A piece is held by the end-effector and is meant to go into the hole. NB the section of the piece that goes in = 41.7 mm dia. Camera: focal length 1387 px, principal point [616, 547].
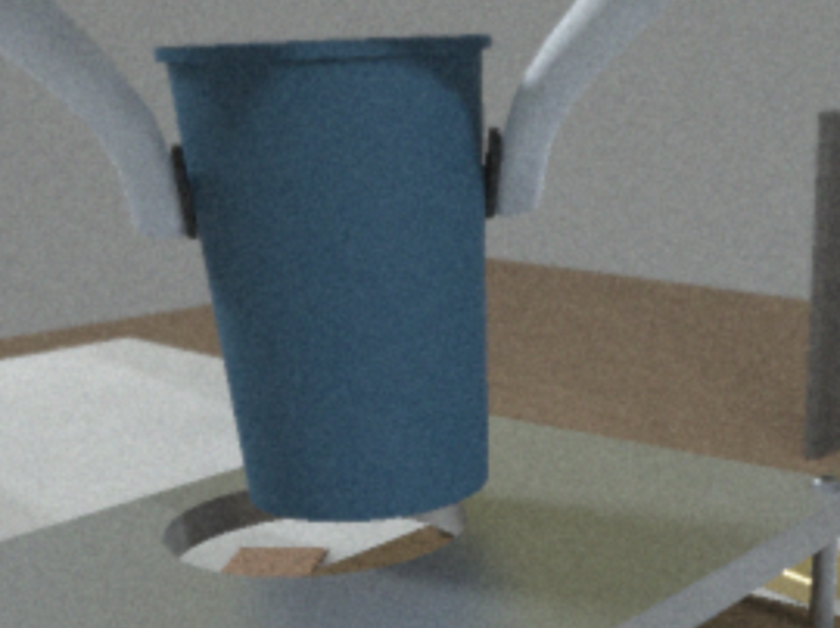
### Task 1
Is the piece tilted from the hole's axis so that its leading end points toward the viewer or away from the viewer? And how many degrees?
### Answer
0.3° away

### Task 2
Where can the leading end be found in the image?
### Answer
[370, 482]

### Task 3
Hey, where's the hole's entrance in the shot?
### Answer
[318, 522]

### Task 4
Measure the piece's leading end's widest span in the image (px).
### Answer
240

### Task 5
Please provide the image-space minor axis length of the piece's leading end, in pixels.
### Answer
71

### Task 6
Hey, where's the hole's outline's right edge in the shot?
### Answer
[466, 512]

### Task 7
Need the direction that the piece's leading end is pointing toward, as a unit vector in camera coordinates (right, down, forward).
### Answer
[0.04, 0.93, 0.36]

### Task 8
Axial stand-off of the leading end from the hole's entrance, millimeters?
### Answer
7.2 mm

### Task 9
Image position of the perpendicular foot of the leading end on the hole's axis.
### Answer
[315, 484]

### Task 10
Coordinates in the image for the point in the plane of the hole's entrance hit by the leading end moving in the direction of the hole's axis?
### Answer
[373, 520]

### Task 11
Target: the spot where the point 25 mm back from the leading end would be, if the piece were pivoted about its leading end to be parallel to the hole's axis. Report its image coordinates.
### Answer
[361, 342]
